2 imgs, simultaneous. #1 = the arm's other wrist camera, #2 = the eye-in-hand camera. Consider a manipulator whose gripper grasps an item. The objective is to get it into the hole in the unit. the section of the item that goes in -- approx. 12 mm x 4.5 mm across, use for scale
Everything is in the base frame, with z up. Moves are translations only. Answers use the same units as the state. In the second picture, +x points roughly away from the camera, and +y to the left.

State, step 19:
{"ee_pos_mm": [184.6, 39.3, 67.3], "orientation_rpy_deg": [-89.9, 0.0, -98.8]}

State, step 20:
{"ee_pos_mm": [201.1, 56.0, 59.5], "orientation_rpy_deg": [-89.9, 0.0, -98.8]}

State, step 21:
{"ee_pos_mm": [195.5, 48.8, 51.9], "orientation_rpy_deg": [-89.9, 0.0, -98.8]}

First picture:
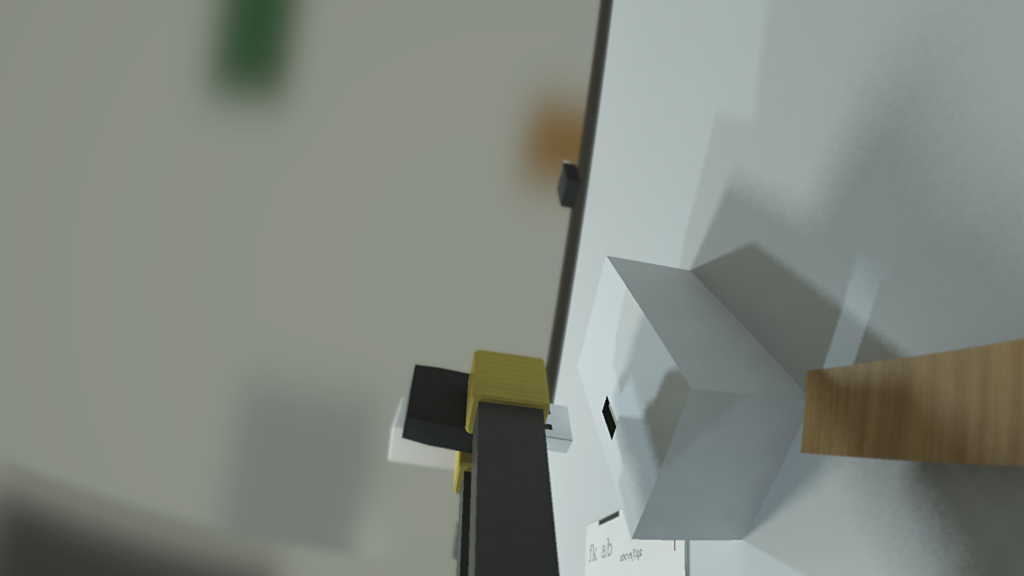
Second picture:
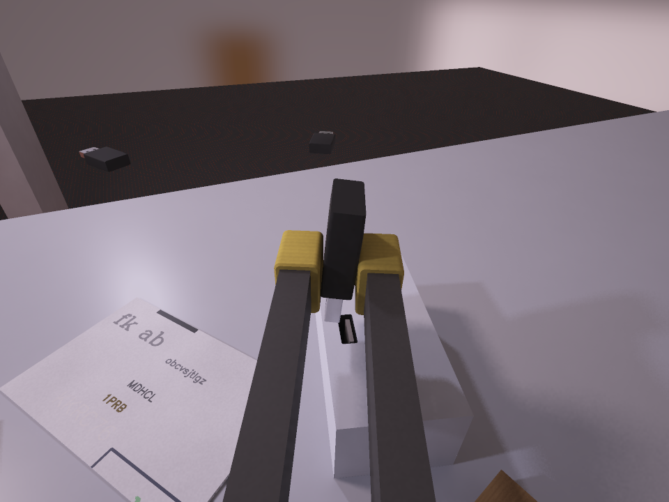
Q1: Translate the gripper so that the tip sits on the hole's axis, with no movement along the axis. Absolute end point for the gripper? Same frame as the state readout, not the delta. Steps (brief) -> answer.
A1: Now at [195.5, 48.8, 51.9]
Move by [-0.1, -4.8, 0.0]
x: 195.5 - 0.1 = 195.4
y: 48.8 - 4.8 = 44.0
z: 51.9 + 0.0 = 51.9
Answer: [195.4, 44.0, 51.9]

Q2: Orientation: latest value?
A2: [-89.9, 0.0, -98.8]

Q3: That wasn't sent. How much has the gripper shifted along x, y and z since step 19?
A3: [10.9, 9.5, -15.4]
